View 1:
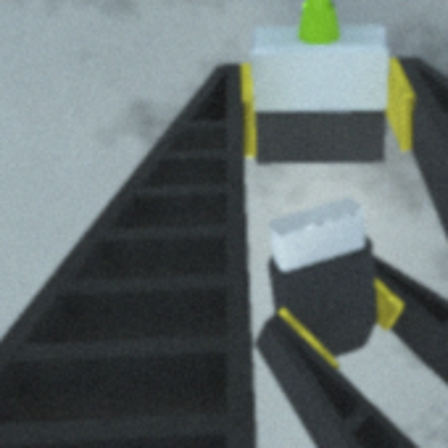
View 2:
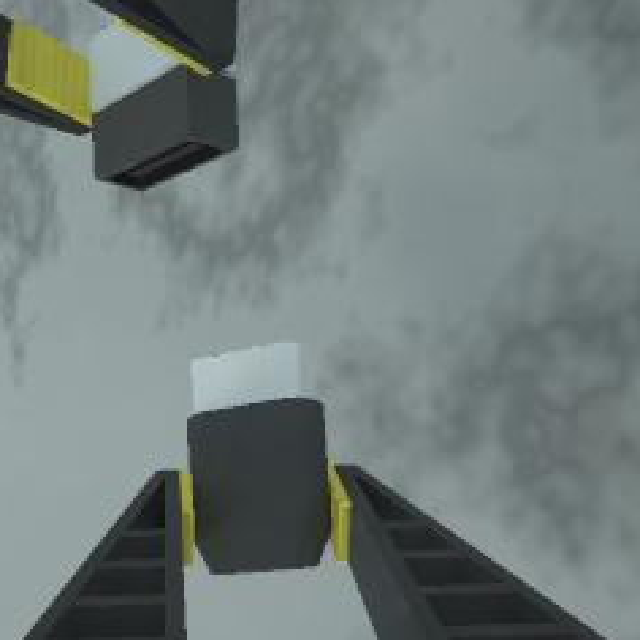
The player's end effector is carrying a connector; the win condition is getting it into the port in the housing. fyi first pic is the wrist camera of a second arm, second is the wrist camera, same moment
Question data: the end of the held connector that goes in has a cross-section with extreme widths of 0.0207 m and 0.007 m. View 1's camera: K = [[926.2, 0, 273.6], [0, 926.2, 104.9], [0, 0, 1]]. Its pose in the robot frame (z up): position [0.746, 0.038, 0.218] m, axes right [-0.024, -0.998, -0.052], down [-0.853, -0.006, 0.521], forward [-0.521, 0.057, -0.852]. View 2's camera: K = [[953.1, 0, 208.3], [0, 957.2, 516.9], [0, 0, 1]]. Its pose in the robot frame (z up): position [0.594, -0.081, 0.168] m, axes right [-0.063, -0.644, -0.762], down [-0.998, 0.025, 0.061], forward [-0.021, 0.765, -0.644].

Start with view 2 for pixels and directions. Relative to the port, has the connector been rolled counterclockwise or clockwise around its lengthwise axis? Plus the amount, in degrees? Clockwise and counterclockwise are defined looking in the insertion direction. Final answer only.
Clockwise, 20°
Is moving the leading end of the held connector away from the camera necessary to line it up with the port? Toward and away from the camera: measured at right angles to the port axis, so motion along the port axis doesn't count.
No
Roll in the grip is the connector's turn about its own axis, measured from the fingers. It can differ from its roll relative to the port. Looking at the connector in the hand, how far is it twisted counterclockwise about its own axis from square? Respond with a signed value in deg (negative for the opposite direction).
29
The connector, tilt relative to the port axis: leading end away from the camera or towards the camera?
Away
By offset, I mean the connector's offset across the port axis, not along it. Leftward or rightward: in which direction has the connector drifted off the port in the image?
Rightward
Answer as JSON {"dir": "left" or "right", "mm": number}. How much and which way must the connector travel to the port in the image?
{"dir": "left", "mm": 13}
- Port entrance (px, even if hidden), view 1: (318, 149)
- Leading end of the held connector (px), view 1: (315, 215)
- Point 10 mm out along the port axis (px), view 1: (318, 192)
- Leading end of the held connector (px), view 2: (249, 354)
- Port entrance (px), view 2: (164, 165)
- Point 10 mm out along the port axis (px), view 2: (166, 228)
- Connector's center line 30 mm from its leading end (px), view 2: (260, 527)
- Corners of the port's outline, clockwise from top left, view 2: (105, 180), (190, 139), (226, 150), (141, 189)
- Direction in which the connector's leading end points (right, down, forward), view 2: [-0.06, -0.99, 0.11]
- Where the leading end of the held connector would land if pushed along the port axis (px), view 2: (243, 188)
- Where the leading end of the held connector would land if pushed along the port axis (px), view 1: (315, 103)
